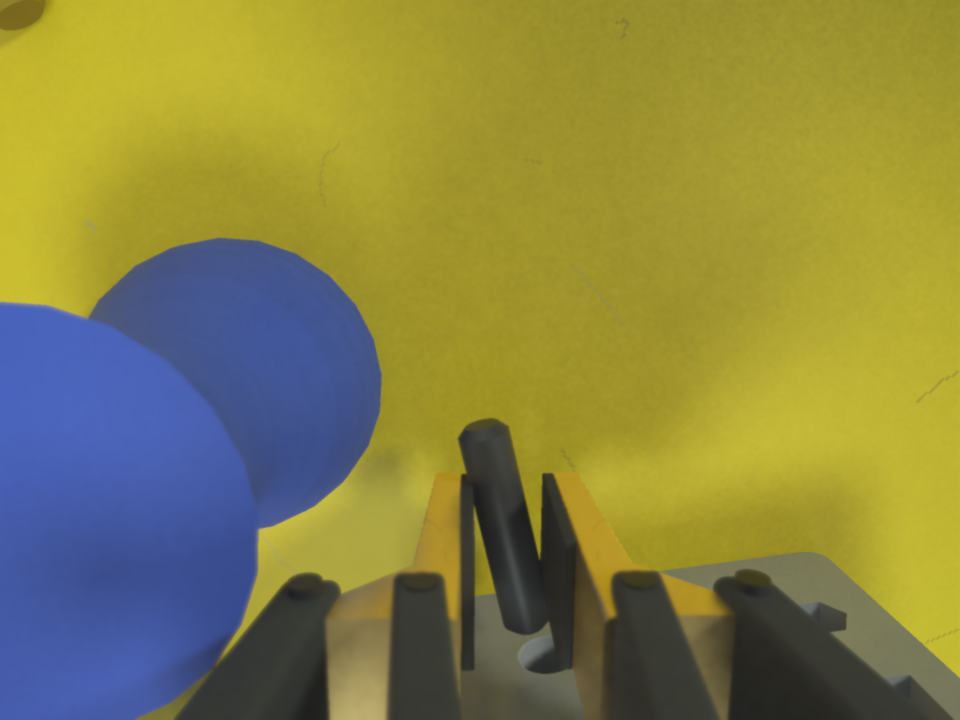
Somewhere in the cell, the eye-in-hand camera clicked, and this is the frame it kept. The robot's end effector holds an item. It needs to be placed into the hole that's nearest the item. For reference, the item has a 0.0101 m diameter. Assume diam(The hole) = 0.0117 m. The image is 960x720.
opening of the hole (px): [548, 653]
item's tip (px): [529, 625]
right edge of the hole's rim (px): [577, 650]
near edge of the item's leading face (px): [530, 634]
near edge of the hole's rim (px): [551, 672]
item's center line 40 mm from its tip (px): [484, 439]
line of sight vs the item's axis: 58°
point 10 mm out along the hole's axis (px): [542, 609]
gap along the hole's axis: 7.0 mm
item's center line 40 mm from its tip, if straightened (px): [503, 436]
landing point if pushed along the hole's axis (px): [533, 656]

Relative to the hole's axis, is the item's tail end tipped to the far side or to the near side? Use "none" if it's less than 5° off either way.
none

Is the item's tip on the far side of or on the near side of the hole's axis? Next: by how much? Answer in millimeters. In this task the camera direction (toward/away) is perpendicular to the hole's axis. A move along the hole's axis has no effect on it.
near side, 0.2 mm

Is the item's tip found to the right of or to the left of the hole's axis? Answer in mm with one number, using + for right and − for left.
-3.1

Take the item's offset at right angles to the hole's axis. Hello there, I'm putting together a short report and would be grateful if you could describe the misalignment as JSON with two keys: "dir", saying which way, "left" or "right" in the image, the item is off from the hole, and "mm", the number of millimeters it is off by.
{"dir": "left", "mm": 3.1}

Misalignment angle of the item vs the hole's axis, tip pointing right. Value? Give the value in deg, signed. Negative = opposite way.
5

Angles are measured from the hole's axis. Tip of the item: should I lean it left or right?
Left.
